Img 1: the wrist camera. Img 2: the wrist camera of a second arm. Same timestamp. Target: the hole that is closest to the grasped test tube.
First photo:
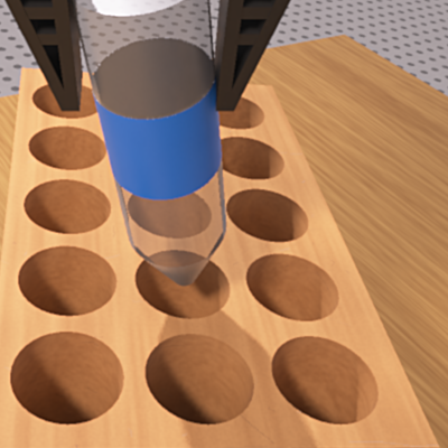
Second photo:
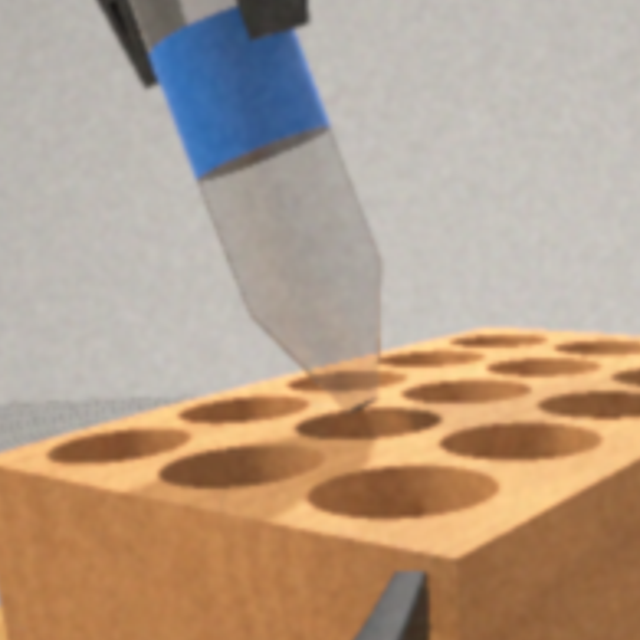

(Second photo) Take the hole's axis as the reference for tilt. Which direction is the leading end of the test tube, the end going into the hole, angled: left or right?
right

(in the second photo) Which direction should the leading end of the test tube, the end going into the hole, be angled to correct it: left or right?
left

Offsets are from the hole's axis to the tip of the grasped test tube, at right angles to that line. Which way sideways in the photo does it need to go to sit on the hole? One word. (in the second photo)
right

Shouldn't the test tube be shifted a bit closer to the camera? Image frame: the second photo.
No
